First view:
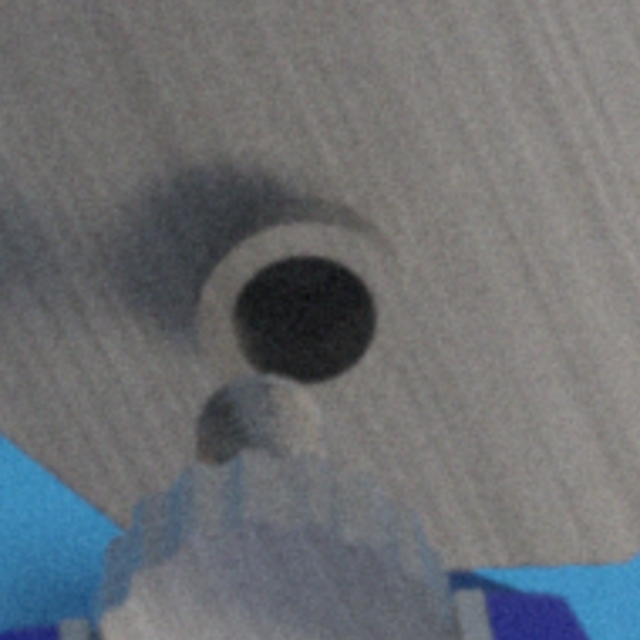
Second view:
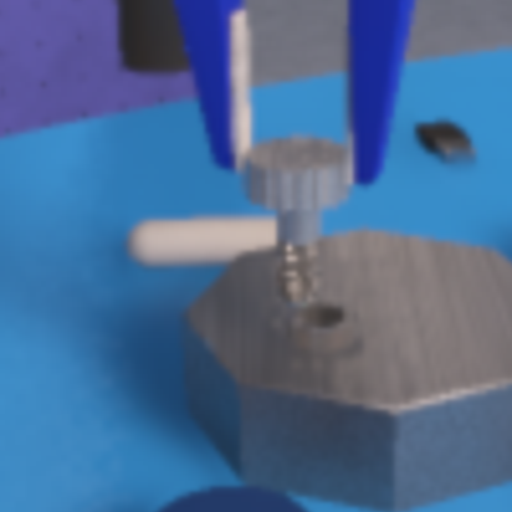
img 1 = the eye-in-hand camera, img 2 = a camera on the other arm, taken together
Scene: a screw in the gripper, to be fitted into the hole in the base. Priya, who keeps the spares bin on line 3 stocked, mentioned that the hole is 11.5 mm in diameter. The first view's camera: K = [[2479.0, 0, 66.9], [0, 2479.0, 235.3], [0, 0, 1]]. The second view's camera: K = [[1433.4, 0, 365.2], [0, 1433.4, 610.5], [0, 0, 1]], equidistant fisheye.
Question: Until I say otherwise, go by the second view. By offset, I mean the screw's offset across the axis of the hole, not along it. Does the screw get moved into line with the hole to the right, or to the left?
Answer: right

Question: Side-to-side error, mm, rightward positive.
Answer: -6 mm

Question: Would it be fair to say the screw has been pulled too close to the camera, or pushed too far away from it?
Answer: pulled

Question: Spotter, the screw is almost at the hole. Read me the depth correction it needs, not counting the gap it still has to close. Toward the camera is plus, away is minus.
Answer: -4 mm
